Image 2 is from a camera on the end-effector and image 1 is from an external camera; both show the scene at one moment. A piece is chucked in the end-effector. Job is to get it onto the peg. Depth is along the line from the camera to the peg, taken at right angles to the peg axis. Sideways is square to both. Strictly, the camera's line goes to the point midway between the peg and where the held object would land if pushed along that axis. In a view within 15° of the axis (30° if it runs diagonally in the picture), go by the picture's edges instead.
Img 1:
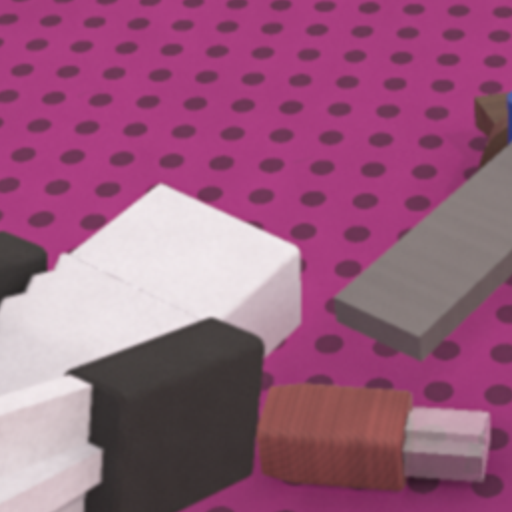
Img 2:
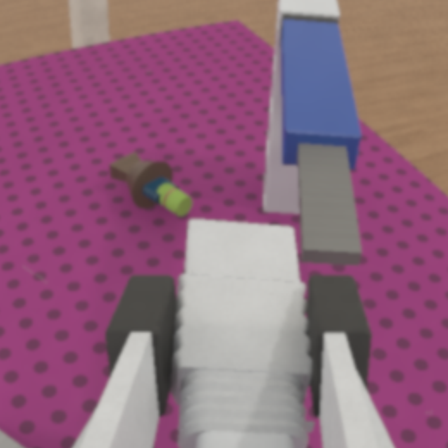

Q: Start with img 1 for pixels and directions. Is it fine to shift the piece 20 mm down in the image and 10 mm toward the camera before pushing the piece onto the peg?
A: No. Tilt the piece's back end 2 degrees up in the image and 3 degrees away from the camera, pivoting on its leading end. Twist it 4 degrees counterclockwise, as seen from its back end. Then make that move, and slide it straight on.
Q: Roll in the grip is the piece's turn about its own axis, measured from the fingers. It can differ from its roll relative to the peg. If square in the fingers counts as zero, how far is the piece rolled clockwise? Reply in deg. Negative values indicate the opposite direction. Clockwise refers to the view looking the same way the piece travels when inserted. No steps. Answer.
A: 8
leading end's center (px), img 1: [230, 253]
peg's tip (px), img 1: [377, 329]
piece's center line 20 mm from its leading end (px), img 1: [127, 341]
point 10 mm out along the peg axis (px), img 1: [327, 374]
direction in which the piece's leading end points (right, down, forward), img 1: [0.53, -0.50, 0.69]
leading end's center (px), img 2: [238, 245]
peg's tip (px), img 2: [331, 257]
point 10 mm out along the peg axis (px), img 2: [334, 288]
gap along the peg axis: 3 mm
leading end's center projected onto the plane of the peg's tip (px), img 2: [239, 237]
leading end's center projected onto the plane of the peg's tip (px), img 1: [244, 242]
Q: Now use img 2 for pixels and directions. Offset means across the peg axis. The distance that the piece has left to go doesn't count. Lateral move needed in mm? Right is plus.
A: 21 mm
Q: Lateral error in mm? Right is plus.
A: -21 mm
